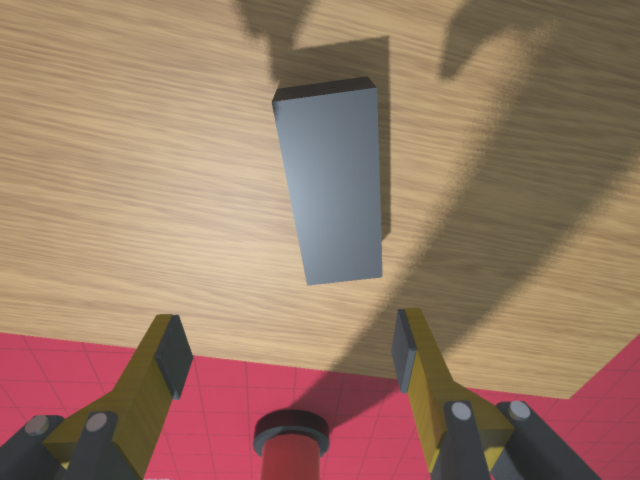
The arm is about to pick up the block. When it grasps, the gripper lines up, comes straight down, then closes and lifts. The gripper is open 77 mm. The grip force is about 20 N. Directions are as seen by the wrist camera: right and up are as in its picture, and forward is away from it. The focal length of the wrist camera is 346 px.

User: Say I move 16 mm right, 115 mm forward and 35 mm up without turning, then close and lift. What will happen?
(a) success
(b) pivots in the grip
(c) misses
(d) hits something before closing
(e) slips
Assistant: a
